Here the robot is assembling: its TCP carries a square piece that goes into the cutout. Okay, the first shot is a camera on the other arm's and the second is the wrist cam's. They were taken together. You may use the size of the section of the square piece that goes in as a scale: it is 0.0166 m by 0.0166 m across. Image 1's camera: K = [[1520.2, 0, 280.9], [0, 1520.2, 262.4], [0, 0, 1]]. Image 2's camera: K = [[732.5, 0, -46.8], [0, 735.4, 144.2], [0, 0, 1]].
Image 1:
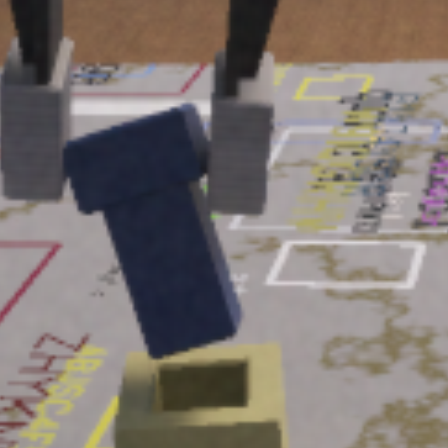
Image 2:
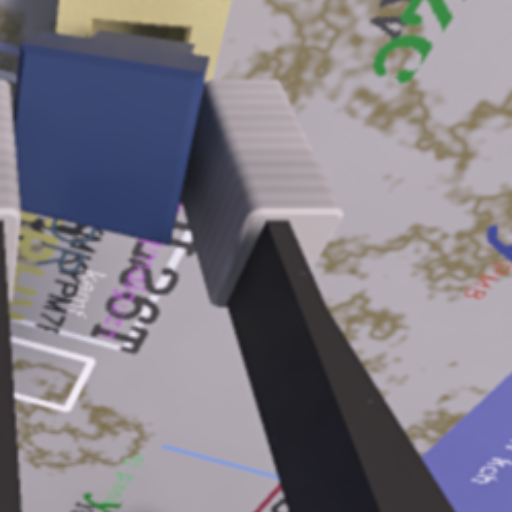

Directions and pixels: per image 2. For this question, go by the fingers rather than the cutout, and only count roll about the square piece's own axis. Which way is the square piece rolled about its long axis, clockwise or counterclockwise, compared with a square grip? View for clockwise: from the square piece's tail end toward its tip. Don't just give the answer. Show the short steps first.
Across its tip, its midline runs from (99, 74) to (181, 88)
Square in the fingers, that would run from (98, 78) to (182, 84)
So it's rolled about 5° clockwise
Final answer: Clockwise
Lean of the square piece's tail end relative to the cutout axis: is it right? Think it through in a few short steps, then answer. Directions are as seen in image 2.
Tip at (139, 81)
30 mm back along its center line: (111, 122)
If it were straight, that would be at (150, 180)
The difference has a component of 32.7 px left
At about 6.99 px/mm, that's 32.7 / 6.99 = 4.7 mm
Its tail end leans asin(4.7 / 30) = 9° that way, so its tip points right
Final answer: No
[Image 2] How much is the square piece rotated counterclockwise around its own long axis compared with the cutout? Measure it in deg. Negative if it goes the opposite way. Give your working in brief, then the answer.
Across its tip, its midline runs from (99, 74) to (181, 88)
Matched to the cutout, that would run from (99, 74) to (181, 88)
So it's rolled about 0°
Final answer: 0
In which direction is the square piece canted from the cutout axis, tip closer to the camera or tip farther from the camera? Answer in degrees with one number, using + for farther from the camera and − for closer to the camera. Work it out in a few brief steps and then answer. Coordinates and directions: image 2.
Tip at (139, 81)
30 mm back along its center line: (111, 122)
If it were straight, that would be at (150, 180)
The difference has a component of 54.2 px closer to the camera
At about 5.62 px/mm, that's 54.2 / 5.62 = 9.6 mm
Its tail end leans asin(9.6 / 30) = 19° that way, so its tip points farther from the camera
Final answer: 19
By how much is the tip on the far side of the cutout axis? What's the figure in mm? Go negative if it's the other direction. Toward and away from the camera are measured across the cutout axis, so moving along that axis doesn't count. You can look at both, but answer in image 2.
-1.5
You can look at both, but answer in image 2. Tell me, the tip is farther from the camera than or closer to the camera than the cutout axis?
Closer
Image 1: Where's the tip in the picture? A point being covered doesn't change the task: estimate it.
(199, 340)
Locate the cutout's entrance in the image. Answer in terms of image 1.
(200, 384)
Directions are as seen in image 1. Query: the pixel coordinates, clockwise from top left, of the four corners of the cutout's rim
(157, 365), (246, 359), (244, 404), (150, 410)
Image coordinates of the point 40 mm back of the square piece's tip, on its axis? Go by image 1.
(133, 137)
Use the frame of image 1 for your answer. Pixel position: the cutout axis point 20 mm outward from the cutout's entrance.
(189, 289)
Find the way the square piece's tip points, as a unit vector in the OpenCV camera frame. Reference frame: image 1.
[0.30, 0.95, 0.13]
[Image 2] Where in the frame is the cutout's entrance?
(132, 67)
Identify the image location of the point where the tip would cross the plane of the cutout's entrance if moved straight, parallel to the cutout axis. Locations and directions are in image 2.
(137, 59)
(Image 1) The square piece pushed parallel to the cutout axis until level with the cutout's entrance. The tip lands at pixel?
(203, 380)
